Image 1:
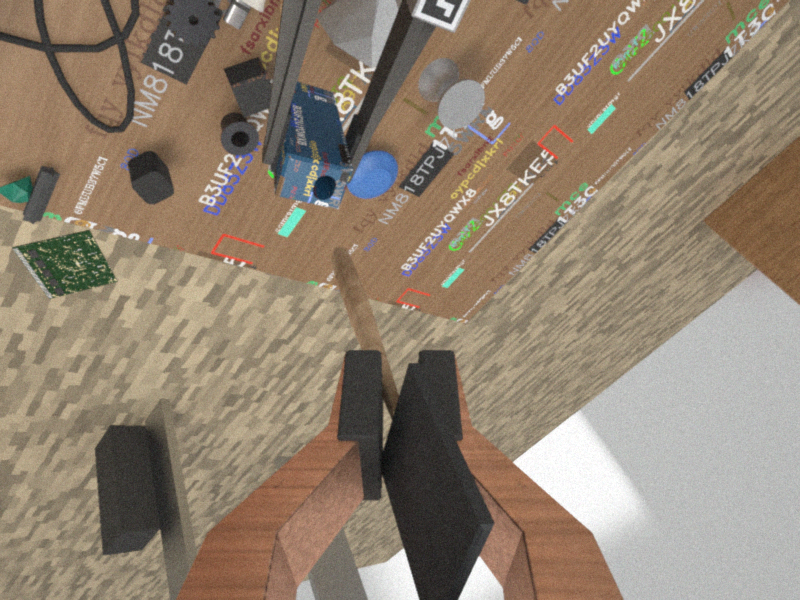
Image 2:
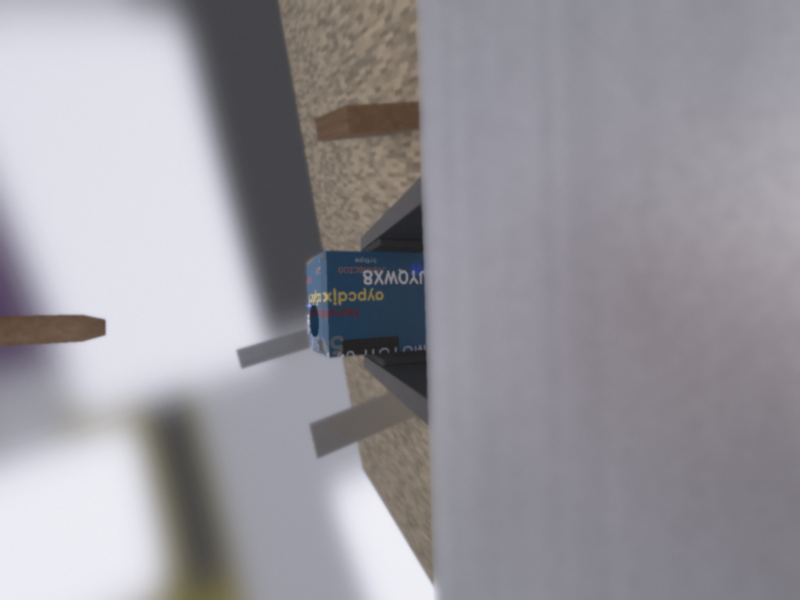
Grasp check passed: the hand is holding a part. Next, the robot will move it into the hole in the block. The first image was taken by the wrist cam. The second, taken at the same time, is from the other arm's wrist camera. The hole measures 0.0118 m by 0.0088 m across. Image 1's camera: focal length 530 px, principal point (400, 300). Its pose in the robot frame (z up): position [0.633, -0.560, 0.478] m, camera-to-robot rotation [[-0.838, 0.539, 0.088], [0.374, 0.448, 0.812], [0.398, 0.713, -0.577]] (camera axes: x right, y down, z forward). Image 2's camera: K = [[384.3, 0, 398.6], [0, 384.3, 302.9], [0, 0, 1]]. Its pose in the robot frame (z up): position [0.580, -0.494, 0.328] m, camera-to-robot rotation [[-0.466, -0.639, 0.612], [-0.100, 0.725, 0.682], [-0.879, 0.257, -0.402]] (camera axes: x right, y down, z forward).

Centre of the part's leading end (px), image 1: (338, 253)
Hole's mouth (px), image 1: (324, 187)
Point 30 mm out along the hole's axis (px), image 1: (332, 232)
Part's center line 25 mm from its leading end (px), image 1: (351, 289)
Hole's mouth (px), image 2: (314, 320)
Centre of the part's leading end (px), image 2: (105, 327)
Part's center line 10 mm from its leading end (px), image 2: (43, 329)
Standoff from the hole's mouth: 46.3 mm
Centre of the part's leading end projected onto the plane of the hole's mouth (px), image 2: (316, 317)
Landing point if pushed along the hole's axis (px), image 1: (324, 180)
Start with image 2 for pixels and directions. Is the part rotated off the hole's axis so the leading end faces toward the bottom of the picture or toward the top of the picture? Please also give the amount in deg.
Down, 0.4°
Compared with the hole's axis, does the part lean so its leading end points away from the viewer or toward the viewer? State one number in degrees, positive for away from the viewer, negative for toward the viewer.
12.9
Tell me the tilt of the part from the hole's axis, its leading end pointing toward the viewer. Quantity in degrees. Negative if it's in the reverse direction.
-12.9
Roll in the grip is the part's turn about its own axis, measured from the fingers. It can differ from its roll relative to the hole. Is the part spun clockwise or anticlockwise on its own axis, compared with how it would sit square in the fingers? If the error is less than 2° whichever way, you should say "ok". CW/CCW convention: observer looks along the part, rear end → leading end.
Clockwise
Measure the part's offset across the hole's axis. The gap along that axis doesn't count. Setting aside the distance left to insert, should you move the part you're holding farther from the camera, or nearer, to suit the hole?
Farther
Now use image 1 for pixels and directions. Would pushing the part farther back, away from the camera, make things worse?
No
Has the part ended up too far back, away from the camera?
No
